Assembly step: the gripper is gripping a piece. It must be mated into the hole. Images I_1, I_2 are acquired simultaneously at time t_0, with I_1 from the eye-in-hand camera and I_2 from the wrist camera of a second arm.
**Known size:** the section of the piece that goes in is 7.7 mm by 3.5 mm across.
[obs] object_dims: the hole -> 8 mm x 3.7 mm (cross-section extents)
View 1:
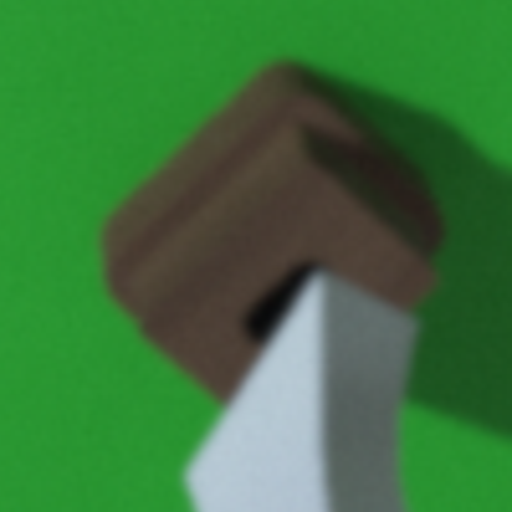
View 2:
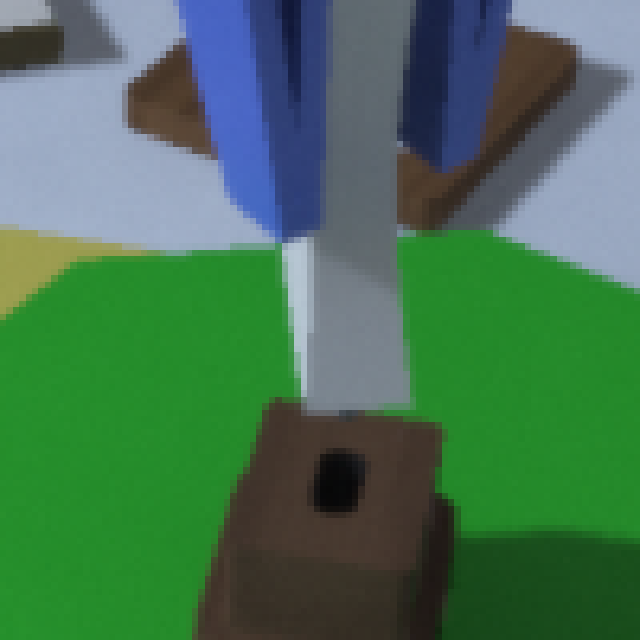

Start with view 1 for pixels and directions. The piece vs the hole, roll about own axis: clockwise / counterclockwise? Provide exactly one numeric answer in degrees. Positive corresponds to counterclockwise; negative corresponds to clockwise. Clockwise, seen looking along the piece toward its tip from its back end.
15
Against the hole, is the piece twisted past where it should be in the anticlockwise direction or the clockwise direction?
anticlockwise
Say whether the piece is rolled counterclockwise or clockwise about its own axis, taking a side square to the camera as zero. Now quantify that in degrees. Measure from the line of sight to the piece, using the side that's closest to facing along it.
32° clockwise
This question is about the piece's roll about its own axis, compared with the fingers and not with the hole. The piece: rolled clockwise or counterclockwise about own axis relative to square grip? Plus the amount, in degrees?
31° clockwise
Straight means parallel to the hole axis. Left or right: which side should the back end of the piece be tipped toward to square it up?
Right
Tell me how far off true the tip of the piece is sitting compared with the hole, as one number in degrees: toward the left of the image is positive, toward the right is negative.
-6°
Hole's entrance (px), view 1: x=288, y=303
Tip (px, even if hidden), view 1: x=299, y=349
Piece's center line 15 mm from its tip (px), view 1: x=301, y=456
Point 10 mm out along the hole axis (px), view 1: x=304, y=367
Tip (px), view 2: x=345, y=404
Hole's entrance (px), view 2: x=338, y=482
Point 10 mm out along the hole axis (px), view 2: x=348, y=375
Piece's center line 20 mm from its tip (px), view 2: x=343, y=184
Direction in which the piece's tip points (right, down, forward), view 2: [0.03, 0.73, 0.69]
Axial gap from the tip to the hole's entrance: 7.3 mm
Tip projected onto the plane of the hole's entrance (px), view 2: x=338, y=482
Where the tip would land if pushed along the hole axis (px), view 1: x=287, y=303
